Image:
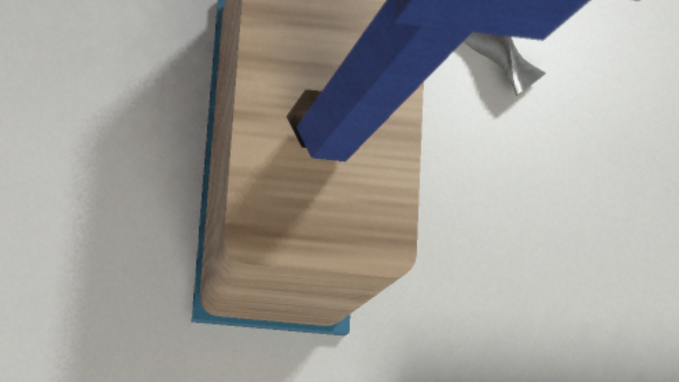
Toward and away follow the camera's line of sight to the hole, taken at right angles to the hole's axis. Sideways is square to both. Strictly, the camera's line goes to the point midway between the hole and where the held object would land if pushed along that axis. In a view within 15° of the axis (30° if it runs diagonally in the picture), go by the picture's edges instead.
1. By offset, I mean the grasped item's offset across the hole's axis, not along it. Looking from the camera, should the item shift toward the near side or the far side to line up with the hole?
Far side
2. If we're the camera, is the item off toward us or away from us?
toward us
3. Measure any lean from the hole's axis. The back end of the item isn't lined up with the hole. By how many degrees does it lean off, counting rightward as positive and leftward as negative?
+3°
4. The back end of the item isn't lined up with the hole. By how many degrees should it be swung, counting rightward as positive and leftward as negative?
-3°
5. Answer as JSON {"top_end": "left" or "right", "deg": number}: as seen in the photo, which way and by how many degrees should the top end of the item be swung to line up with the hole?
{"top_end": "left", "deg": 3}
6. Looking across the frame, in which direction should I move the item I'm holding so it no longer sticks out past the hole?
To the left.
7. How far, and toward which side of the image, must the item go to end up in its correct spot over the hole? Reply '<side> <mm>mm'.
left 2.3mm
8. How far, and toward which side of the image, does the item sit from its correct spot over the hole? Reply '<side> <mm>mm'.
right 2.3mm
